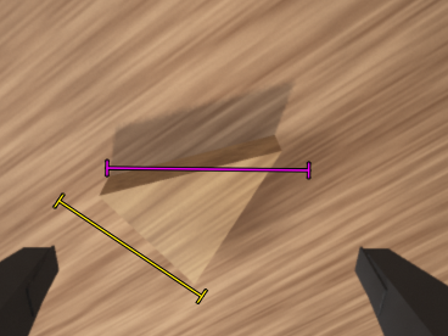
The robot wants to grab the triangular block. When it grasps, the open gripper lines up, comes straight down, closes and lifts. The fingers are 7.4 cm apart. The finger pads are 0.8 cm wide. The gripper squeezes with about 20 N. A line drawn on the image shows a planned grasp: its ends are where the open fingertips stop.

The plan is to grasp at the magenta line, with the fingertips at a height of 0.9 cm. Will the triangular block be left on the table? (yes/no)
no
